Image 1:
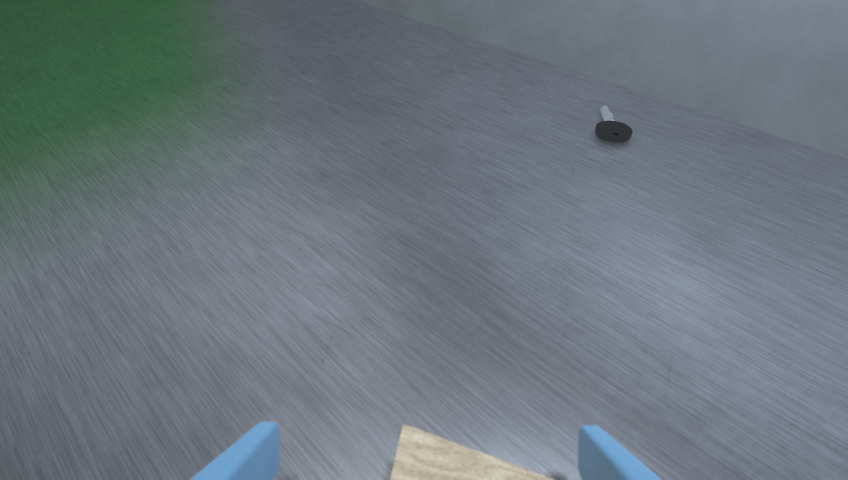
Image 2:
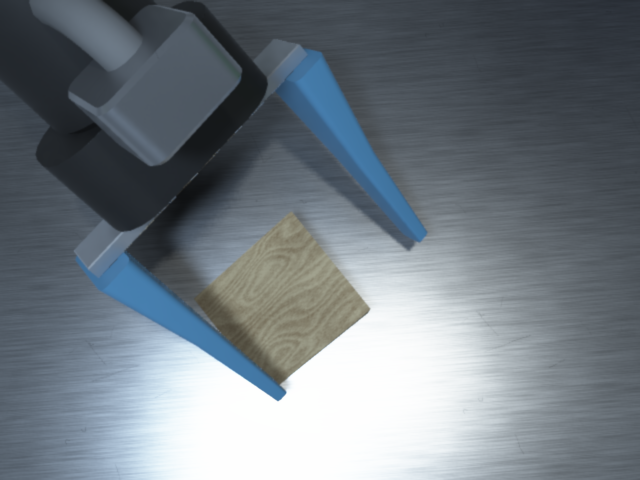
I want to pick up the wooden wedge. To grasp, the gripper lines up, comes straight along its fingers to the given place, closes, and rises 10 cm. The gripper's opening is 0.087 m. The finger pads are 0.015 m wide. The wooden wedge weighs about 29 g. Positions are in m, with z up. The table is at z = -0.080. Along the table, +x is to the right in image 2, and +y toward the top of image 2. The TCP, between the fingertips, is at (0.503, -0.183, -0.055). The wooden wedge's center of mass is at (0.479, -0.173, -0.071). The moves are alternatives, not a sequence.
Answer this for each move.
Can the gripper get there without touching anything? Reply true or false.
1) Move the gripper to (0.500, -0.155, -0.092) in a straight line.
false
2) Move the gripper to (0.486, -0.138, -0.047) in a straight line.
true
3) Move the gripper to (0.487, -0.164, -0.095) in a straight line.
false
